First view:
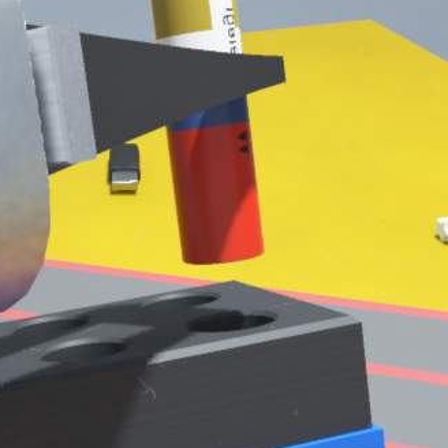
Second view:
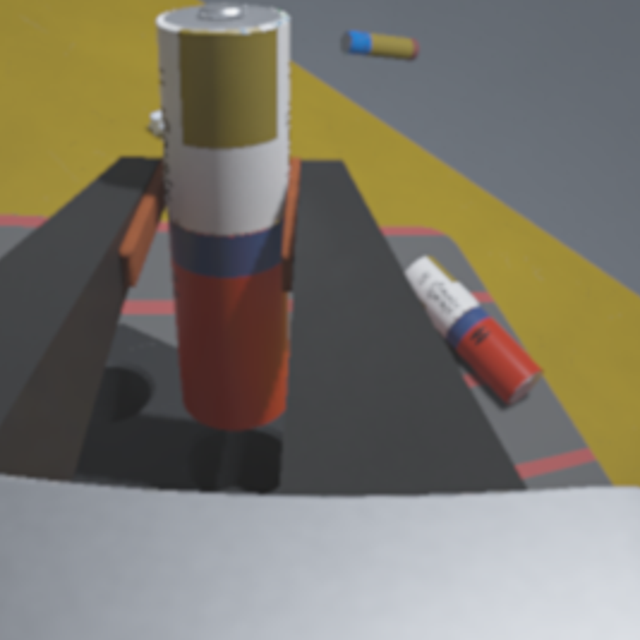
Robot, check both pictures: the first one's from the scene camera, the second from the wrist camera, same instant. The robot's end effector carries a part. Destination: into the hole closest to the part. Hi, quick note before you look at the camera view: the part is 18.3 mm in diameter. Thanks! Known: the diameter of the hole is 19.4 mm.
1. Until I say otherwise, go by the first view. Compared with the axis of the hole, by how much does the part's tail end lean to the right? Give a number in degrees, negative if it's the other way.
0
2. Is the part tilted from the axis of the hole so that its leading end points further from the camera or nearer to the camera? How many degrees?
0 deg
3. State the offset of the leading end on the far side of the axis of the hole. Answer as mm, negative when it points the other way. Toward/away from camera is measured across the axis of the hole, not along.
0
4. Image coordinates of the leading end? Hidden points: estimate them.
(223, 257)
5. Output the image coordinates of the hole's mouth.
(231, 320)
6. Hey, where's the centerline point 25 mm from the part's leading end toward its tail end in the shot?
(210, 145)
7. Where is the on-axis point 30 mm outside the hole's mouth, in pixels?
(215, 187)
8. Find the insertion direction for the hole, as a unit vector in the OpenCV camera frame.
[0.14, 0.98, 0.14]
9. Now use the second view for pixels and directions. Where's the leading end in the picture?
(235, 397)
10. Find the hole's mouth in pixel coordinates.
(239, 458)
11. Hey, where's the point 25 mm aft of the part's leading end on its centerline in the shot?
(230, 271)
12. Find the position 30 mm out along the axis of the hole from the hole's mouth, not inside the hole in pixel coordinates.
(232, 321)
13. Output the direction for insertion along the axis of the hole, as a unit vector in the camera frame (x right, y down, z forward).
[-0.01, 0.94, 0.33]
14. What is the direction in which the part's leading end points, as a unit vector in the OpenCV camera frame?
[-0.01, 0.94, 0.33]
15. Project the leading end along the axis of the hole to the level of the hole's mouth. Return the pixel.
(239, 458)
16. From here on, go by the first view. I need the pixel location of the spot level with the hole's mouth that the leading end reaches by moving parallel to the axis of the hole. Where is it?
(231, 320)
